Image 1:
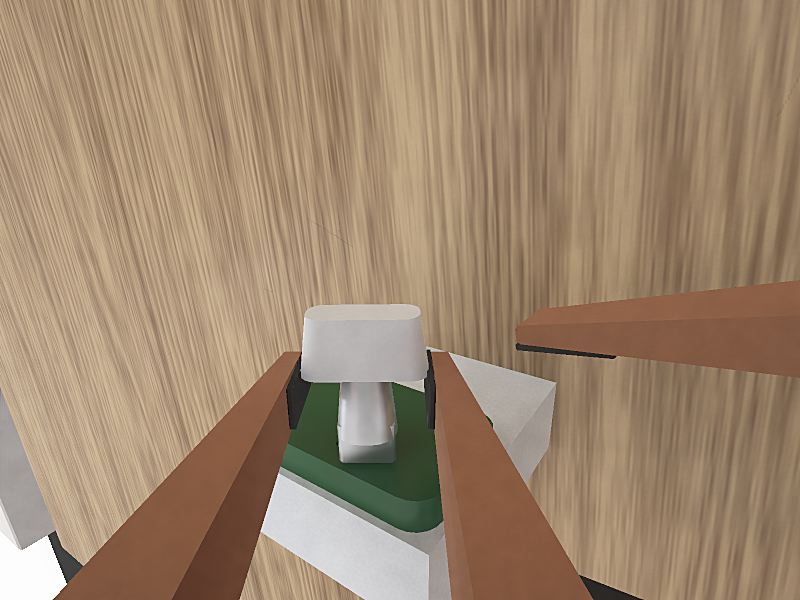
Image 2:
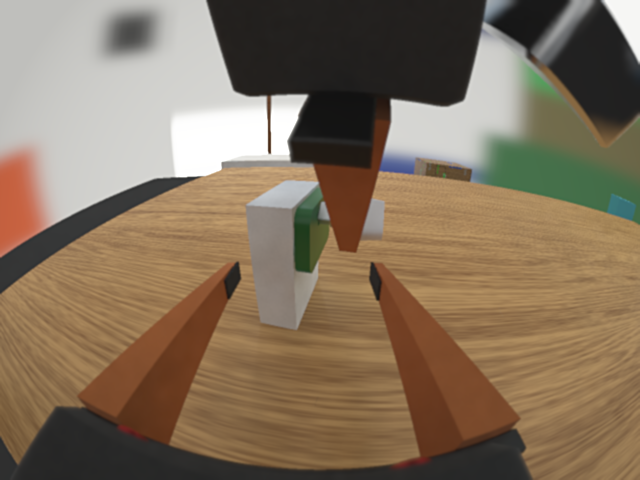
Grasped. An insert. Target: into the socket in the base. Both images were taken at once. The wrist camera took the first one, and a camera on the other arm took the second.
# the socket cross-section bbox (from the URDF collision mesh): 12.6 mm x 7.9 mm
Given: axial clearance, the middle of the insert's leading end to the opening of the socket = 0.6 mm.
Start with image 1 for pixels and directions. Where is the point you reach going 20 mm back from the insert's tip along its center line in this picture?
(365, 372)

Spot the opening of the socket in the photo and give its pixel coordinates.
(366, 444)

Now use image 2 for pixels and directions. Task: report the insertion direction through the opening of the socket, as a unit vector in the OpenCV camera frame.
[-0.98, -0.11, 0.18]

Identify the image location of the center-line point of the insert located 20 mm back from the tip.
(357, 217)

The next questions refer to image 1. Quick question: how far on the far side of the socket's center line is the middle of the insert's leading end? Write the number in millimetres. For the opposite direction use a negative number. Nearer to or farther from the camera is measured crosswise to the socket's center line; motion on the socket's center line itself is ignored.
-3.5

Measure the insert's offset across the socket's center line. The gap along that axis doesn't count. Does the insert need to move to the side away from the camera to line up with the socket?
Yes

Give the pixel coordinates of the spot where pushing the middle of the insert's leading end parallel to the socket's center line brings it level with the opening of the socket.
(368, 454)

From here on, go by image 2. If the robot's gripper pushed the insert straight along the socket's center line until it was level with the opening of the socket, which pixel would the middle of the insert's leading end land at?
(319, 213)

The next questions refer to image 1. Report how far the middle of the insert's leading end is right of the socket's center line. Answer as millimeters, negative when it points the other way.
0.4

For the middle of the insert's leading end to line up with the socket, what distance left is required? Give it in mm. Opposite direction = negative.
0.4

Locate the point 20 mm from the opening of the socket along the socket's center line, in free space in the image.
(363, 366)

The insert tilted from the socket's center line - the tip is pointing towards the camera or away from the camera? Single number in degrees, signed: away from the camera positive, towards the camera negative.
0.0

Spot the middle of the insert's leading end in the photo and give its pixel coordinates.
(368, 452)

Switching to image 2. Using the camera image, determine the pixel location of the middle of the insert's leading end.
(320, 214)

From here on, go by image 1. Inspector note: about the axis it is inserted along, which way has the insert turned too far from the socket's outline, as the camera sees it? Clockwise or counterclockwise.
counterclockwise

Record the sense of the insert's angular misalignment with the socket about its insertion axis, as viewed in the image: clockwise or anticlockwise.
anticlockwise

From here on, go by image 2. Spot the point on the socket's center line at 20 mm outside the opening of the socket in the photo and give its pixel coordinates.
(356, 220)

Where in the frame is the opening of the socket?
(320, 216)

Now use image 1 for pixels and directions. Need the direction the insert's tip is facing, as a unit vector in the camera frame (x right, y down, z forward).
[0.01, 0.93, 0.37]

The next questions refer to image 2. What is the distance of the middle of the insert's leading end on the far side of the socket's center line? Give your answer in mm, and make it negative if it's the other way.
-3.2
